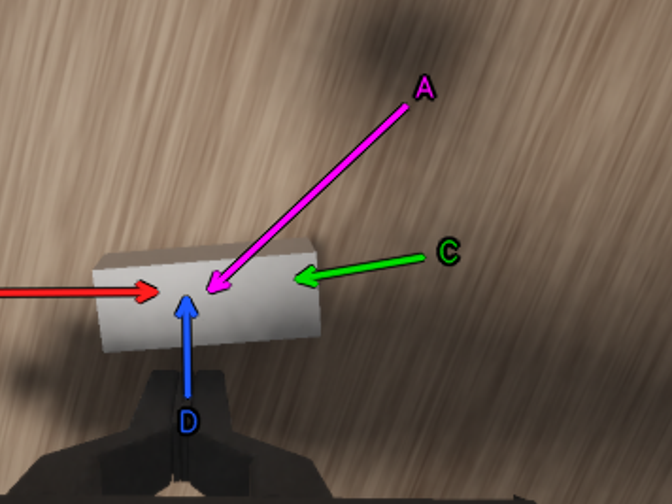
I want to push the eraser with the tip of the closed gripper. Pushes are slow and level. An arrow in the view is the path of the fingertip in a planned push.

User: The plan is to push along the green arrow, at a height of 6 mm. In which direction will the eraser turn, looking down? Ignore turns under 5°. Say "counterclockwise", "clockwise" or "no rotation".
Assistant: no rotation
